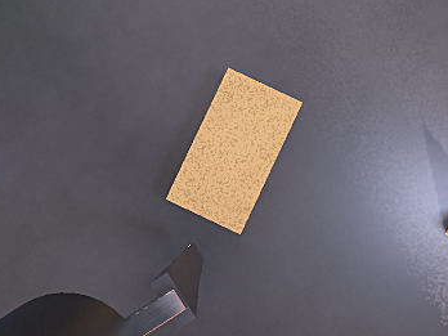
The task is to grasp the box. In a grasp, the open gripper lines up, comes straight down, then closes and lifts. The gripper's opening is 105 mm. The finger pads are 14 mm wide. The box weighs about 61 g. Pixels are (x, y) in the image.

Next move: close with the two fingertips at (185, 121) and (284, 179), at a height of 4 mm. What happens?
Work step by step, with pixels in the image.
Way in: clear.
The fingers overlap it by 24 mm from their tips.
Width at the pads: 70 mm
Once gripped, the pads press on it about 5° from head-on.
Weight: about 61 g
Center of mass: (235, 151), 1 mm horizontally from the middle of where it's gripped
The pads can hold that.
Answer: It's held firmly, and lifts cleanly.
